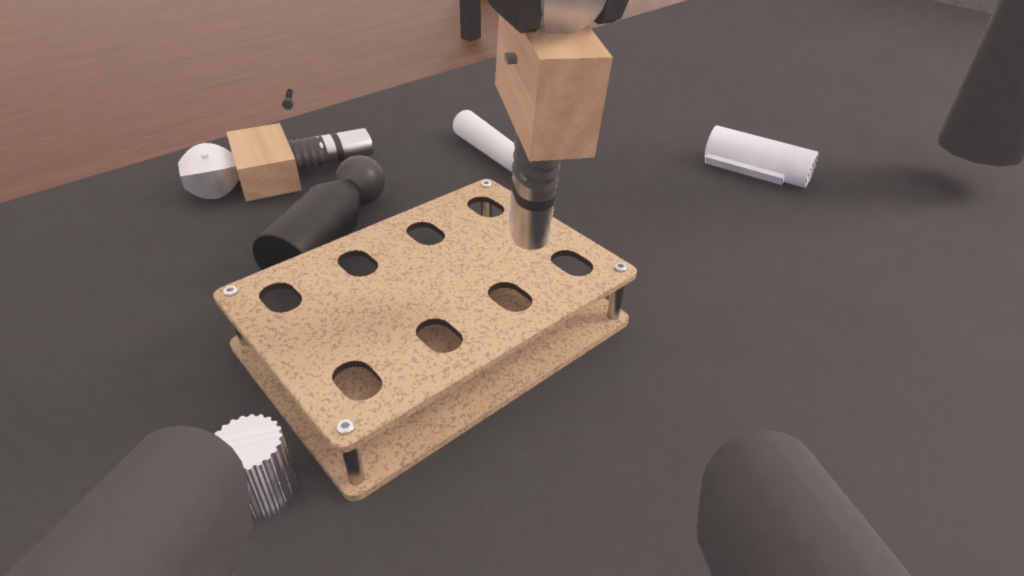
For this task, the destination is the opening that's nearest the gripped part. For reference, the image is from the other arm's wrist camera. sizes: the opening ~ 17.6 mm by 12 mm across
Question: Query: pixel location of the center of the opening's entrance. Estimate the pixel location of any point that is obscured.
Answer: (510, 296)

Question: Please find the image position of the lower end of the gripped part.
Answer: (528, 233)

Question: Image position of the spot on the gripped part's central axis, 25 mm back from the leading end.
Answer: (535, 166)

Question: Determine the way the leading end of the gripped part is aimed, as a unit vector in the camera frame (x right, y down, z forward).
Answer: [-0.07, 0.73, 0.68]

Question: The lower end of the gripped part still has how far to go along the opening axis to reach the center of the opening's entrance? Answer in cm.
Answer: 2.8 cm

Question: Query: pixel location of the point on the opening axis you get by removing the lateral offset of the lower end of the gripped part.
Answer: (511, 228)

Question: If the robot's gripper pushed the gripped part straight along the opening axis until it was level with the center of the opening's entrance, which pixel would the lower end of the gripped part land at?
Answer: (525, 301)

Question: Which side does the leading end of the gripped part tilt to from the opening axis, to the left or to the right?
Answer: left

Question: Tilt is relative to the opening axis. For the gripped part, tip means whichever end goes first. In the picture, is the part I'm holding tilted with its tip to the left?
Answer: Yes

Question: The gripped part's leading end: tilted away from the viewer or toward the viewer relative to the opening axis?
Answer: away

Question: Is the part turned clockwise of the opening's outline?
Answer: Yes.

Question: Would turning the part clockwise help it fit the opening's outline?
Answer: No.

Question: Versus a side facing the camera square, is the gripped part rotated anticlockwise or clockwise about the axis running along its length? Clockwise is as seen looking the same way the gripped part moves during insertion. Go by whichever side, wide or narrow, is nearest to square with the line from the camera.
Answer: anticlockwise

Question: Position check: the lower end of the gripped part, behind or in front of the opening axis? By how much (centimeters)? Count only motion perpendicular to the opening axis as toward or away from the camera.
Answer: in front, 0.2 cm

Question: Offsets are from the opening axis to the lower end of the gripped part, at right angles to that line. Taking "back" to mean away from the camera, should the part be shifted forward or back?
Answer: back

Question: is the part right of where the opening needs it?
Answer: yes

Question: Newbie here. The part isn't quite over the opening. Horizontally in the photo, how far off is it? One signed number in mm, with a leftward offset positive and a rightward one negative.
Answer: -5 mm

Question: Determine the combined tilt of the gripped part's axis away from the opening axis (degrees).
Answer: 4.9°
